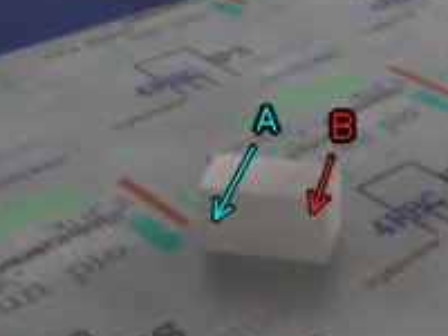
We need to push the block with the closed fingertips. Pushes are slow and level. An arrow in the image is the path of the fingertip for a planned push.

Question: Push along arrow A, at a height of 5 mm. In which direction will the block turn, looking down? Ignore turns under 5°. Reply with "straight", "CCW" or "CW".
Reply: CCW
